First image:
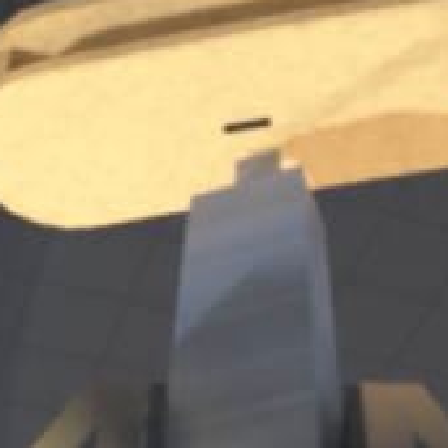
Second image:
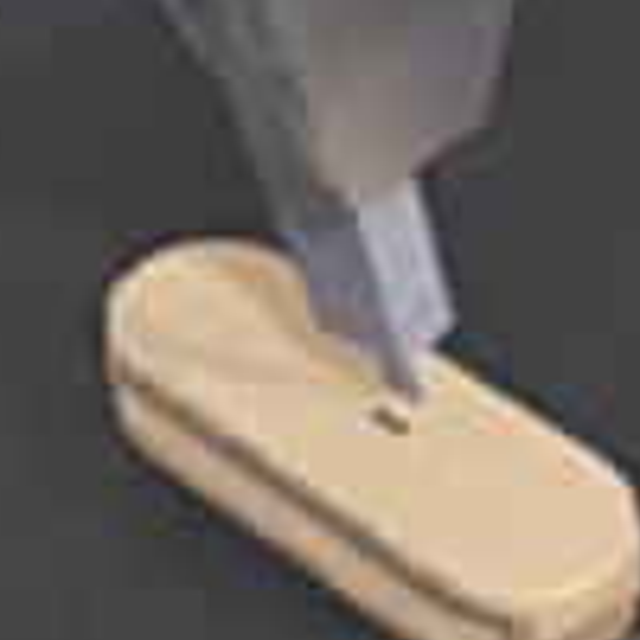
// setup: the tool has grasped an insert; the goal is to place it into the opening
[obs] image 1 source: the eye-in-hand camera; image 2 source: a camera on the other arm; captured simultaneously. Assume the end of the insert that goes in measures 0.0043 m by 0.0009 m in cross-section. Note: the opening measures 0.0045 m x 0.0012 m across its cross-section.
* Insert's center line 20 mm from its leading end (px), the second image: (359, 247)
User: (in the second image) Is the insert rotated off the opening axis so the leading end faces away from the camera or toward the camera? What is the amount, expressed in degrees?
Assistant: Away, 8.0 degrees
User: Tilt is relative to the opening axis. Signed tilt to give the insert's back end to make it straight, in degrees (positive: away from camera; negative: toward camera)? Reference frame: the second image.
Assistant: +8.0°
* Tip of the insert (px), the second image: (406, 391)
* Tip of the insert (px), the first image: (258, 158)
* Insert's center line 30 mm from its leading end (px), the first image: (256, 358)
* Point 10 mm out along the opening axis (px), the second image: (384, 339)
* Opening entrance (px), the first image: (247, 125)
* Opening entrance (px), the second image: (390, 422)
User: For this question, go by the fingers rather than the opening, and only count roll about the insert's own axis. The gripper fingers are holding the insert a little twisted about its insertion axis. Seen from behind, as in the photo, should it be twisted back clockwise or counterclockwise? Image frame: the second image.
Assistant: Clockwise
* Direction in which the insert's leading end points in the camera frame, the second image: [0.18, 0.70, 0.69]
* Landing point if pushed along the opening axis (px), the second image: (407, 404)
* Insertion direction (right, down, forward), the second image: [0.03, 0.81, 0.58]
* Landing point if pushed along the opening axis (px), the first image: (257, 146)
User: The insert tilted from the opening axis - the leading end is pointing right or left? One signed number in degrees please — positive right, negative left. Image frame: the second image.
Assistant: +9.1
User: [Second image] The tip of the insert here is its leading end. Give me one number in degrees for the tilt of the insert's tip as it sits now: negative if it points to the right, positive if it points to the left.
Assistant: -9.1°
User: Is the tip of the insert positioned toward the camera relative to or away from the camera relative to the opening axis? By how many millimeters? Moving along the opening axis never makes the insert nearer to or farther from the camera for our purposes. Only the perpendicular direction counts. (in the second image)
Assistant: Away, 2 mm
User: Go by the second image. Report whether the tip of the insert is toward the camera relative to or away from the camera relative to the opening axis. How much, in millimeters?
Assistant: Away, 2 mm
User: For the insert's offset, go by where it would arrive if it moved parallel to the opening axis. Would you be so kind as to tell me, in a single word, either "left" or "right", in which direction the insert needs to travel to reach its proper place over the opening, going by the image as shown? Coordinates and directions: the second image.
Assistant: left
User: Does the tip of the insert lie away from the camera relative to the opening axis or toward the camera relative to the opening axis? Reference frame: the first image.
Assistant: Away
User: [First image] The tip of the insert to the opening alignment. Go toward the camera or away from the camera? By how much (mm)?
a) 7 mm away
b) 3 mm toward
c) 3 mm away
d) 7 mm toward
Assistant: b
